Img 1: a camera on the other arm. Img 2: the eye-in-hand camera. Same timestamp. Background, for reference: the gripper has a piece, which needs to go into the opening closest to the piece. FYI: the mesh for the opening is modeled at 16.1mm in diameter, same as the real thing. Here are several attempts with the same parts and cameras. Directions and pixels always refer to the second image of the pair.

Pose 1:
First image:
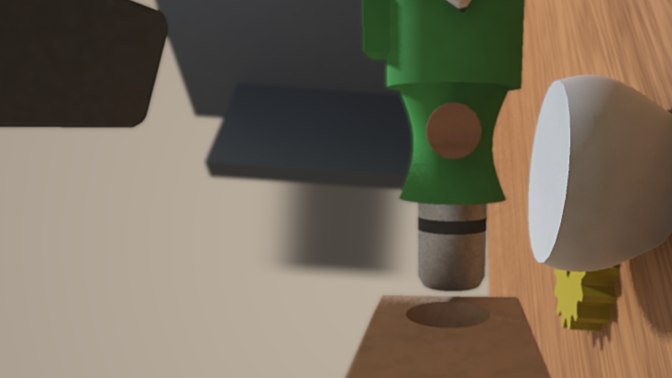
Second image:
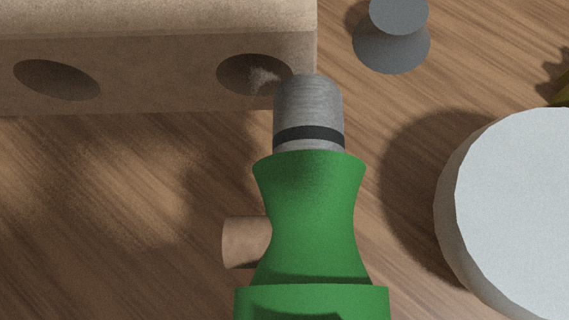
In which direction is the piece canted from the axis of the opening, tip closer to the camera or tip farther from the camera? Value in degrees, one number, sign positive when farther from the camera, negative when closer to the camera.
0
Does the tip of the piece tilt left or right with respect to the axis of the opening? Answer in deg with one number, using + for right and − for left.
0

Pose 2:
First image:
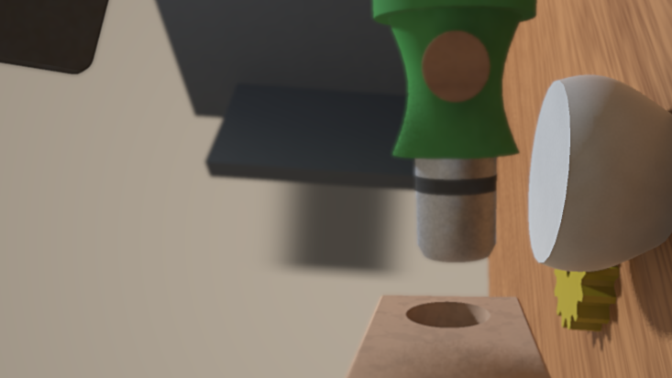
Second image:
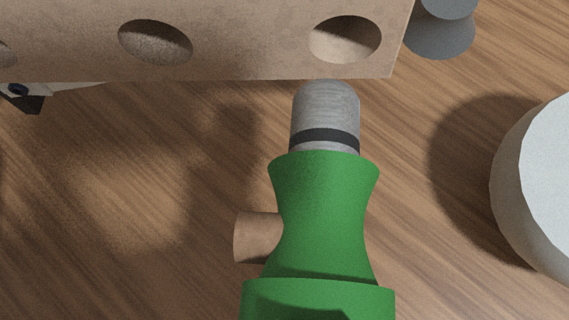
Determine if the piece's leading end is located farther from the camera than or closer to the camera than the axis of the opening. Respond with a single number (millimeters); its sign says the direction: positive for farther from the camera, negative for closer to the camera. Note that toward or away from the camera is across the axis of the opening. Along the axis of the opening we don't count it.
1.1
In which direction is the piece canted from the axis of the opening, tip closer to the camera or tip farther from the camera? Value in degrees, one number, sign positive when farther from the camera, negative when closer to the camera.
2
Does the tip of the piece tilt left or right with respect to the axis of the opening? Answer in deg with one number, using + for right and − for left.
3
